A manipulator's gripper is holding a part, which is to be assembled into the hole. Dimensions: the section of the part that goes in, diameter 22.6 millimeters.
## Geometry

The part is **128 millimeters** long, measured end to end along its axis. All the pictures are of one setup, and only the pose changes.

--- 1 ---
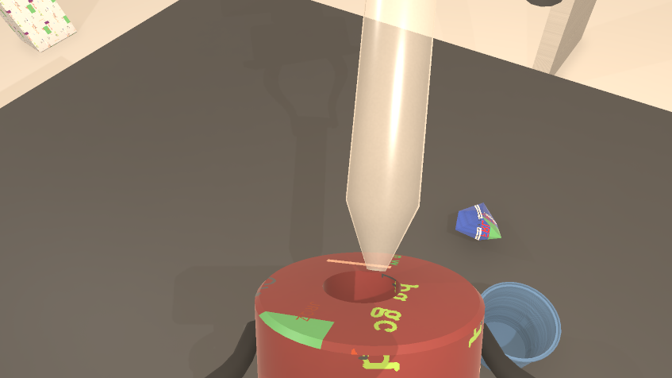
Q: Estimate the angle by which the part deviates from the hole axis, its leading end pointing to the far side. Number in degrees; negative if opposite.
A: -16
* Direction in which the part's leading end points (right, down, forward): [-0.10, 0.99, -0.08]

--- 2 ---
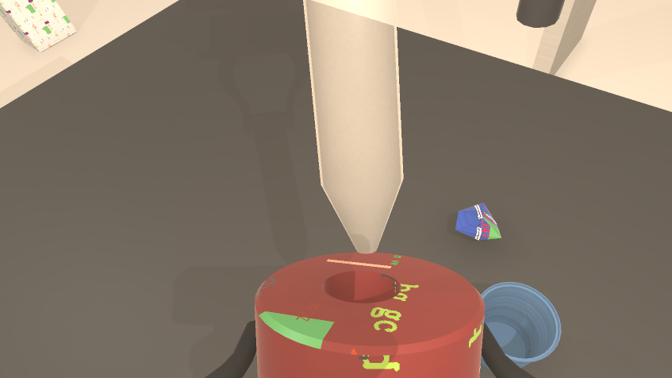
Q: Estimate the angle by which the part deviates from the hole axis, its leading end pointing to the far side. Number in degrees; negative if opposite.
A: +3
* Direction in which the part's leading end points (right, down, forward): [0.08, 0.97, 0.25]

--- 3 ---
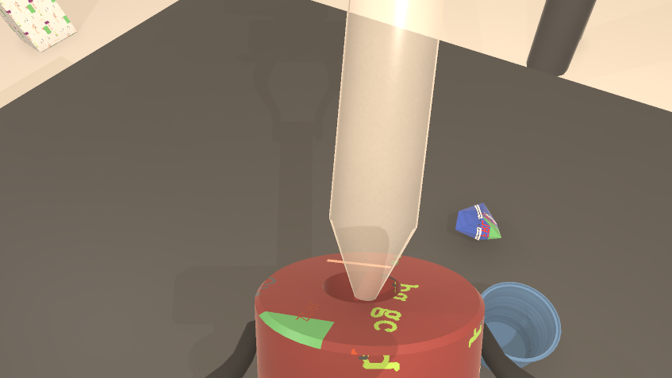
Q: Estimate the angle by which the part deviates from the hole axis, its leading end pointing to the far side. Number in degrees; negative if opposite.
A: -4
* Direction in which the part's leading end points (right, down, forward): [-0.09, 0.99, 0.14]

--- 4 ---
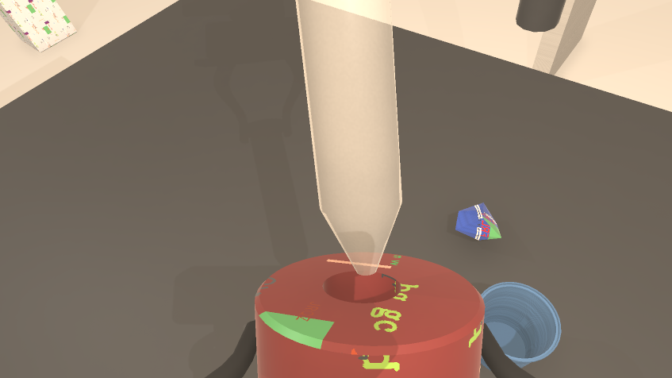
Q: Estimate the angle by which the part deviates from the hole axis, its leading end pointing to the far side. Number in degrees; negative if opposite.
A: +5
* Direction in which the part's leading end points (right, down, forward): [0.10, 0.96, 0.27]

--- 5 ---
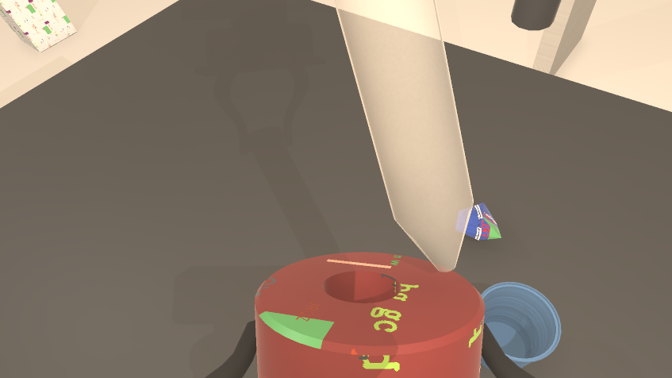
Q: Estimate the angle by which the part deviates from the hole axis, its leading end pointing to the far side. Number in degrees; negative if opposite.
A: +14
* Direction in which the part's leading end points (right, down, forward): [0.29, 0.88, 0.37]
